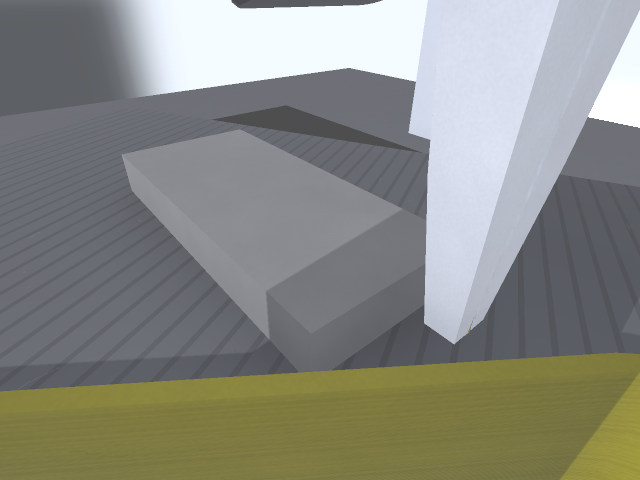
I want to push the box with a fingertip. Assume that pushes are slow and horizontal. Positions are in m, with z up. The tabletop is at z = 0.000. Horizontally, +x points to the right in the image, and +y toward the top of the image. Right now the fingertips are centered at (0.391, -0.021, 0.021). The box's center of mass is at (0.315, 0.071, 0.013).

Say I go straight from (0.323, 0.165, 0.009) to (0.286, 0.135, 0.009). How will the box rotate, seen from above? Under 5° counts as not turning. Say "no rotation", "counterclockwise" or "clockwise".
counterclockwise
